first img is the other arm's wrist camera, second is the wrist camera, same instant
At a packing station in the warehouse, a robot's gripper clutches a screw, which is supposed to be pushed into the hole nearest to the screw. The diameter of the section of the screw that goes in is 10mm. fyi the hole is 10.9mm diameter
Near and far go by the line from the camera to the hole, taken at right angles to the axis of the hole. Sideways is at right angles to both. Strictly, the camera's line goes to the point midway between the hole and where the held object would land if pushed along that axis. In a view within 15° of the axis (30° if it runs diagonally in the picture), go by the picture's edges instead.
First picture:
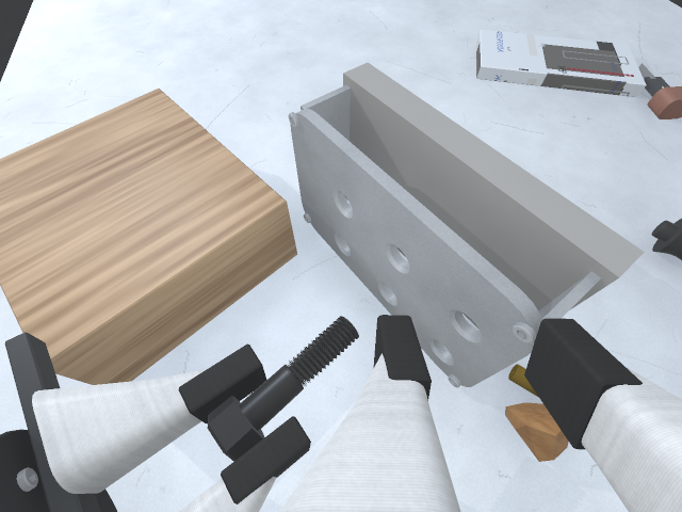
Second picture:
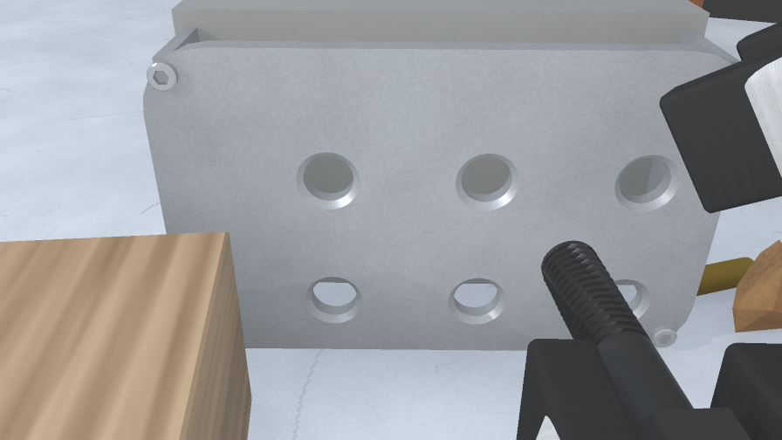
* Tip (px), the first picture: [349, 326]
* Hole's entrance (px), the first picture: [397, 258]
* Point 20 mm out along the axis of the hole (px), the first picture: [356, 287]
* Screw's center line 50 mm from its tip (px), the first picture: [223, 440]
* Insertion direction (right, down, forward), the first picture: [0.79, -0.52, 0.32]
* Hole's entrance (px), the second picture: [487, 182]
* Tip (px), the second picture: [568, 263]
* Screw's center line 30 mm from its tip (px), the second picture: [637, 387]
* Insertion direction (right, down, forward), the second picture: [0.01, -0.50, 0.86]
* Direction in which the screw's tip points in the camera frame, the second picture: [-0.08, -0.50, 0.86]
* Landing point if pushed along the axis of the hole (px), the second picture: [535, 180]
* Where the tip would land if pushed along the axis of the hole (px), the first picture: [416, 276]
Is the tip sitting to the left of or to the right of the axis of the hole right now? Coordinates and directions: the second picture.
Right
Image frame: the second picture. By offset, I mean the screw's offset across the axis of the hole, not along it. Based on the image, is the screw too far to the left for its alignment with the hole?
No
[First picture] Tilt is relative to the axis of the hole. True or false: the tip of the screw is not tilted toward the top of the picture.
False
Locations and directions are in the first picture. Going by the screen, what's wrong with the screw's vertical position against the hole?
It's low
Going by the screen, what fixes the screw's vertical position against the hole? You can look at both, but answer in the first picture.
Bring it higher
